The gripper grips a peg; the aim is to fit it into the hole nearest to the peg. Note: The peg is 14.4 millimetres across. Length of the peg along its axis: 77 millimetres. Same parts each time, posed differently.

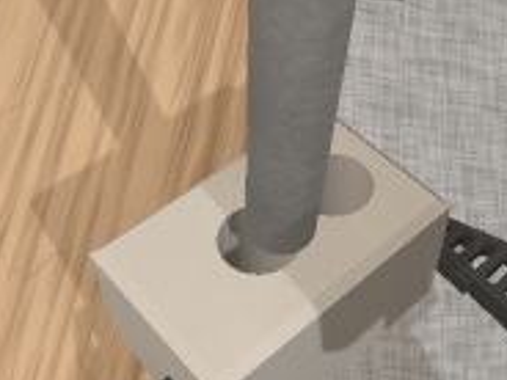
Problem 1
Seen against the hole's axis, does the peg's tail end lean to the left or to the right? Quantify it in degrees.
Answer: right, 3.2°
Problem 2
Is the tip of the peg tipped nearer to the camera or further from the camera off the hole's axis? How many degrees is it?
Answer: further, 8.2°
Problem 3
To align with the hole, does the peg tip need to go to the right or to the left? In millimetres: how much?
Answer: left, 5 mm
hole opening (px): [259, 238]
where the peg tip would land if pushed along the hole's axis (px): [281, 230]

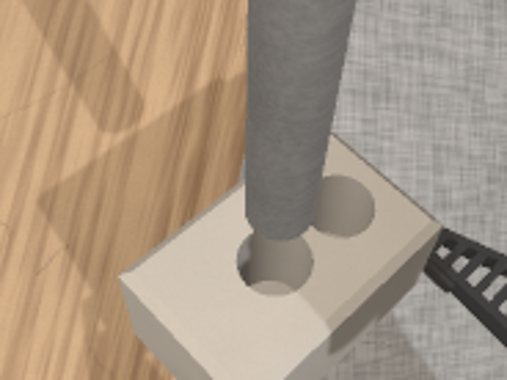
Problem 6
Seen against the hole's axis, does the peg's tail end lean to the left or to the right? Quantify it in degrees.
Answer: 0.0°
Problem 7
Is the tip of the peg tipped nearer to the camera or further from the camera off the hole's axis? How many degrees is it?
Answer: further, 3.8°
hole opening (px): [275, 260]
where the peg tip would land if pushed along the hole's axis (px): [275, 252]

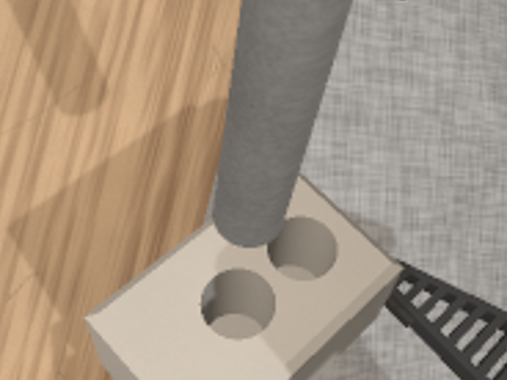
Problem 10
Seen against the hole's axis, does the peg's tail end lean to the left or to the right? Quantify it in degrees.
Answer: right, 3.2°
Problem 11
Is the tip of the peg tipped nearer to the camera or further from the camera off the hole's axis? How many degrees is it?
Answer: further, 0.5°
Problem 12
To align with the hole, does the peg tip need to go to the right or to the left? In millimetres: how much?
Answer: 0 mm
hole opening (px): [238, 303]
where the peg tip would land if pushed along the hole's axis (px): [242, 276]
